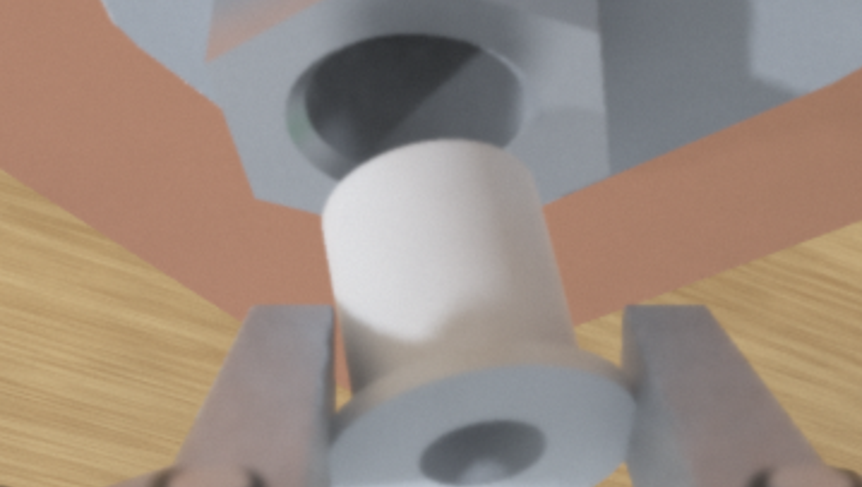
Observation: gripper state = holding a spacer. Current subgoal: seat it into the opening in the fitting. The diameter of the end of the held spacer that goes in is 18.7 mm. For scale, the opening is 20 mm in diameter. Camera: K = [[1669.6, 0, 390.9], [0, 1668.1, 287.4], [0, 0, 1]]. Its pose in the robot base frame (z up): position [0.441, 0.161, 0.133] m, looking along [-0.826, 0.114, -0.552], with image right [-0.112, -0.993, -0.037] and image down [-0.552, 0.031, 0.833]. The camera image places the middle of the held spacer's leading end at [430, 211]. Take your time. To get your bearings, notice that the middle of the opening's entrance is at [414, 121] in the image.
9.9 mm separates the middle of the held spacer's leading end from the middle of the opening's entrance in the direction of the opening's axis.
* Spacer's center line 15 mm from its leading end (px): [461, 355]
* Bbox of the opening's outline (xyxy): [303, 46, 526, 188]
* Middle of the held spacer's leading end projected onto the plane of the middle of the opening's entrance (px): [432, 122]
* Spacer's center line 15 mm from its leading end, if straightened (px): [425, 360]
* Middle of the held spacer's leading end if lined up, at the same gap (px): [411, 210]

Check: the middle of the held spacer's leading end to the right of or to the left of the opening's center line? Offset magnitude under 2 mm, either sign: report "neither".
neither

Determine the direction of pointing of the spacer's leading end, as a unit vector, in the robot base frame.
[-0.01, 0.20, -0.98]

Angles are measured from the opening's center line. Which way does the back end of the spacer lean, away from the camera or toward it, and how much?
Toward the camera, 2 degrees.

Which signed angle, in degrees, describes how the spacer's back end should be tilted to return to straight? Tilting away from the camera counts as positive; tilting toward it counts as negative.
+2°

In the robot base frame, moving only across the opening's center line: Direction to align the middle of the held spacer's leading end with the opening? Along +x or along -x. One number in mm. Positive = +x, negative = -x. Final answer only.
0.2

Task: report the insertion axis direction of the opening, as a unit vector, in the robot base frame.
[0.00, 0.00, -1.00]

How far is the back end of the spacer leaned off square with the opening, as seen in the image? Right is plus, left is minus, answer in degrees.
11°

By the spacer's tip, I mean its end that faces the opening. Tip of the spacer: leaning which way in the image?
Left
